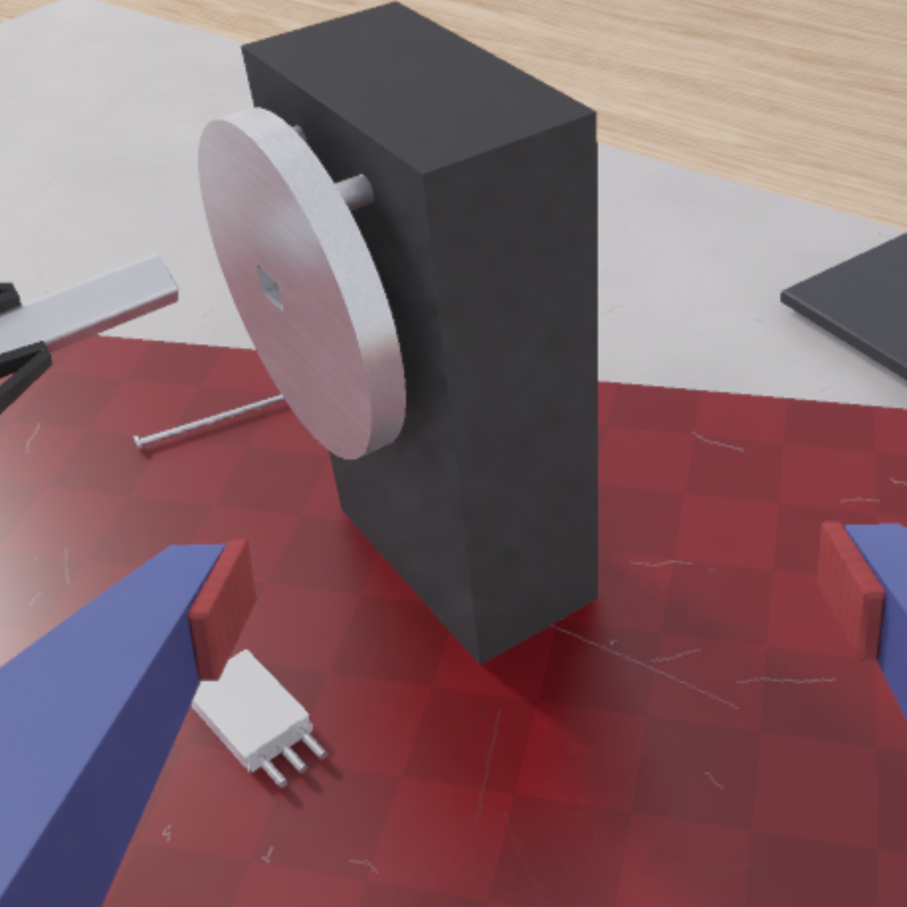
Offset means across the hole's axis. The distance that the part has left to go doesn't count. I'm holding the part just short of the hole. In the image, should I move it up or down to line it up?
down
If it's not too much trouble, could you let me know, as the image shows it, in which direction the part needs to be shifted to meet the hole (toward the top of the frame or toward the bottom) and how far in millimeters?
Toward the bottom of the frame, 8.5 mm
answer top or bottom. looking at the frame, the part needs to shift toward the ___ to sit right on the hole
bottom
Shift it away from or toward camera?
Toward
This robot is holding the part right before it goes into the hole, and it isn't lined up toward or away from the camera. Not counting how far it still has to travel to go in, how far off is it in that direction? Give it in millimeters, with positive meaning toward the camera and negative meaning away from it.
-22.9 mm
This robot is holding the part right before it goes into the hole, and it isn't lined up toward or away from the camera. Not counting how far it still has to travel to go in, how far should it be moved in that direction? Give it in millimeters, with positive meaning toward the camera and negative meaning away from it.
+22.9 mm
